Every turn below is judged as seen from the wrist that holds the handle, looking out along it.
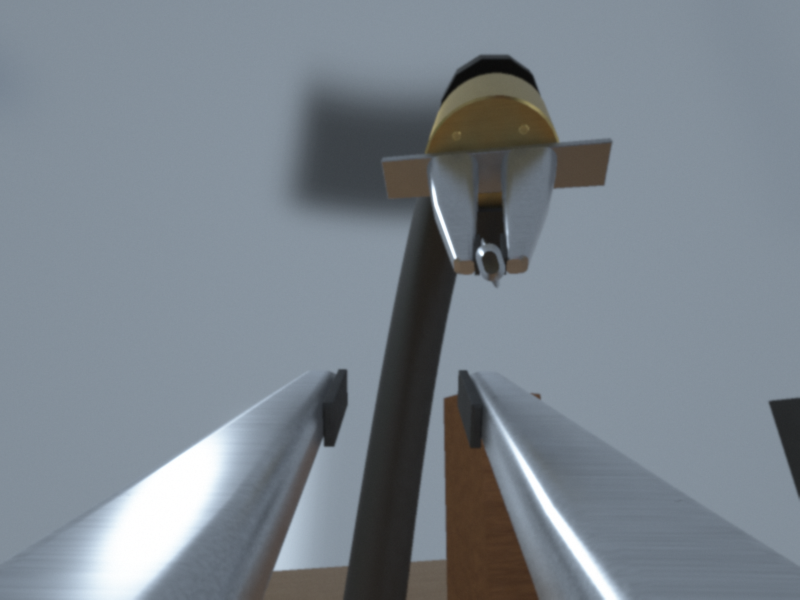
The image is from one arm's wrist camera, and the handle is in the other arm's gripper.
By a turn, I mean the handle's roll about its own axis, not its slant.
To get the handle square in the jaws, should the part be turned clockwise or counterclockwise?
counterclockwise
